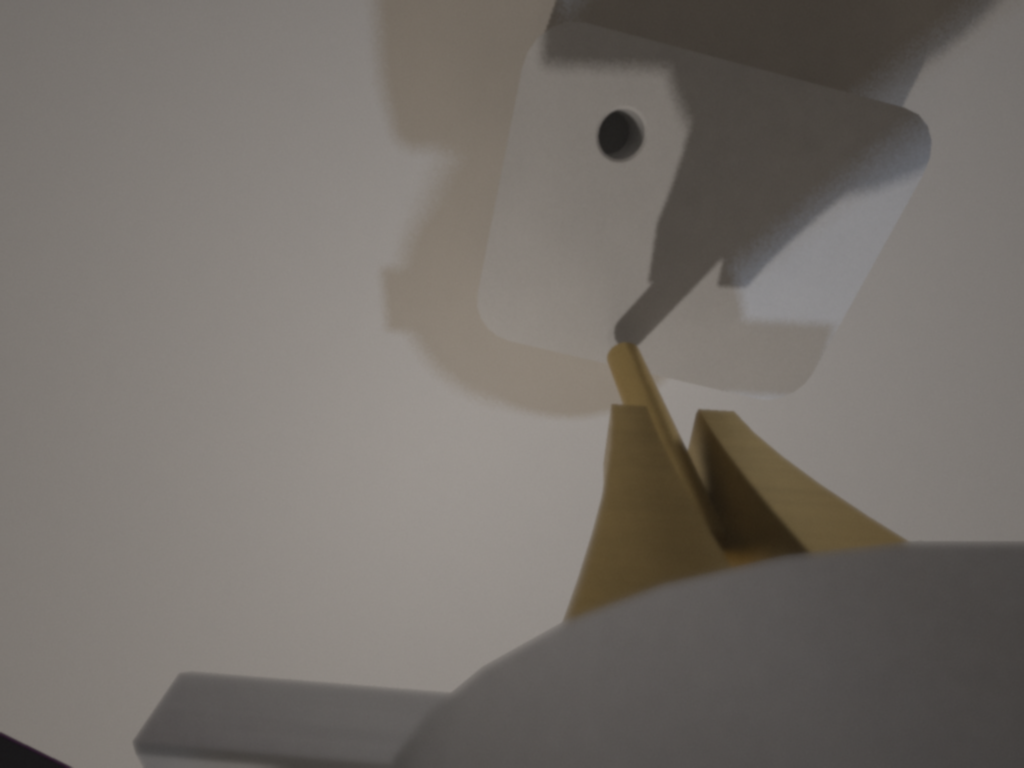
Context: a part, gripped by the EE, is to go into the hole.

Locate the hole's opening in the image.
[621, 134]
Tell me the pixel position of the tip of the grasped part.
[622, 354]
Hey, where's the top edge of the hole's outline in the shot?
[623, 108]
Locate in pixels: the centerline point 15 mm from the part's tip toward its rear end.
[639, 394]
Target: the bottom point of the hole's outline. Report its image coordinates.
[619, 159]
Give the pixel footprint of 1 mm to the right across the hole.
5.1
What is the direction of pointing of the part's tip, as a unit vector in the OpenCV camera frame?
[-0.06, -0.58, 0.82]
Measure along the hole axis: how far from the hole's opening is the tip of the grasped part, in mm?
Unclear from nearly end-on: about 0 to 7 mm. A look from the side would settle it.
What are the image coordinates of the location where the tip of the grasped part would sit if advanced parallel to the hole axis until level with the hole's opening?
[620, 346]
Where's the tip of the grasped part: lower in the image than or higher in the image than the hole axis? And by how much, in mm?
Lower, 45.1 mm
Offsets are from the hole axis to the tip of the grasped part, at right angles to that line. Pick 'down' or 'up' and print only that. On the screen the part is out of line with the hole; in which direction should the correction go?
up
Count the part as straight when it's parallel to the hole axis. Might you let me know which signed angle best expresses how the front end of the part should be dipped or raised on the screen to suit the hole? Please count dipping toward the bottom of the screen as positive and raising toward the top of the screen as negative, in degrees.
+9°
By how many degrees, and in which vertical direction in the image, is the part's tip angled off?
9° up
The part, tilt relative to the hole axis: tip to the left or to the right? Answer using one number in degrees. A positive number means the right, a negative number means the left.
-7
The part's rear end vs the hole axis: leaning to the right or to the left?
Right
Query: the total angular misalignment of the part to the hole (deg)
11 degrees
